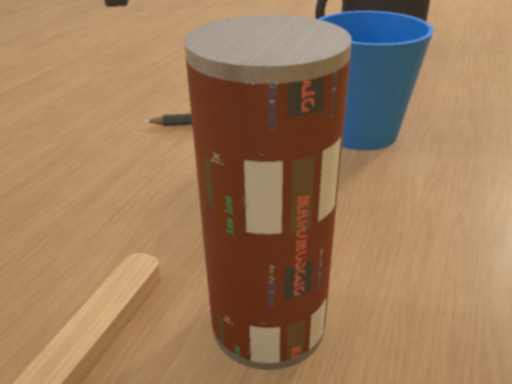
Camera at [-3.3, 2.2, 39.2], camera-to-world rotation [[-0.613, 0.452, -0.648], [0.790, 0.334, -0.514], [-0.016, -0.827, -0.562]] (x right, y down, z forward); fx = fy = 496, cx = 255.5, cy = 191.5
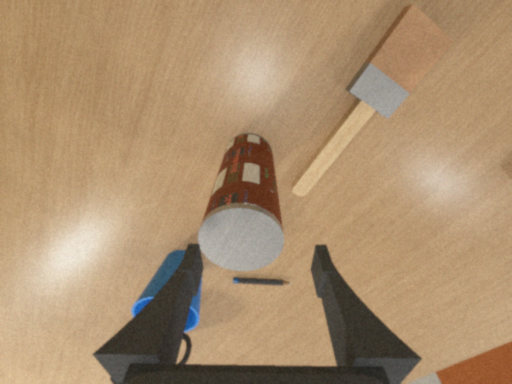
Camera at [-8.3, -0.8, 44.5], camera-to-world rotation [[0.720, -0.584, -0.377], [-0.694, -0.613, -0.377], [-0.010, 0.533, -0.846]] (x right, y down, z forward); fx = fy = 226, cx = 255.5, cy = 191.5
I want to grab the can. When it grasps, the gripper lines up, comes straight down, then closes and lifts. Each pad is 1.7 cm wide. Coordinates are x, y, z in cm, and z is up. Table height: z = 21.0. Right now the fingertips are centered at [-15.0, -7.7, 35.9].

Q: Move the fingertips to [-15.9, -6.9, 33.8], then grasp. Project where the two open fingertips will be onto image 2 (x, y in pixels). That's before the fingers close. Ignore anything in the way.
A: [189, 230] and [286, 231]

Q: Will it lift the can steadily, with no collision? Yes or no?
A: Yes

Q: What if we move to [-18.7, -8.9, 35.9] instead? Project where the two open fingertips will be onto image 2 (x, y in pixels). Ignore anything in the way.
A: [180, 293] and [276, 294]

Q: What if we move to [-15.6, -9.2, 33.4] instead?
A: [221, 243] and [311, 244]

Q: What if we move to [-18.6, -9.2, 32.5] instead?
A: [197, 253] and [277, 254]

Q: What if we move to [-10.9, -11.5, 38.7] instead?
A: [315, 304] and [454, 306]
